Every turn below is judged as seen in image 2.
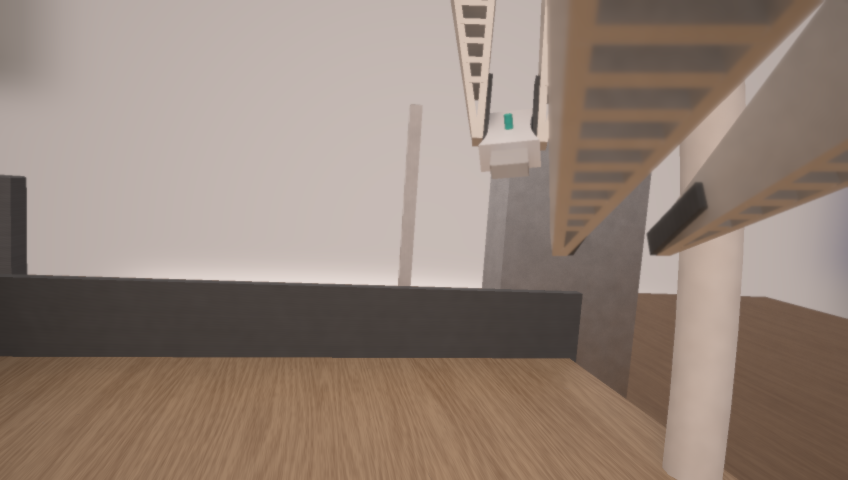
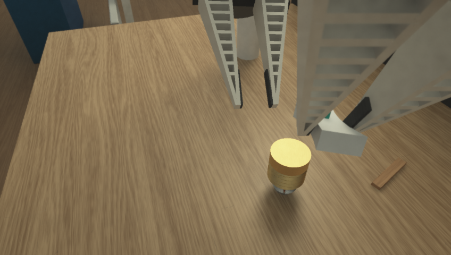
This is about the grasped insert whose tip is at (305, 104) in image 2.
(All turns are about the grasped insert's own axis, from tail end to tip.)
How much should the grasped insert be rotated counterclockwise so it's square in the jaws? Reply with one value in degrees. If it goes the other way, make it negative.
9
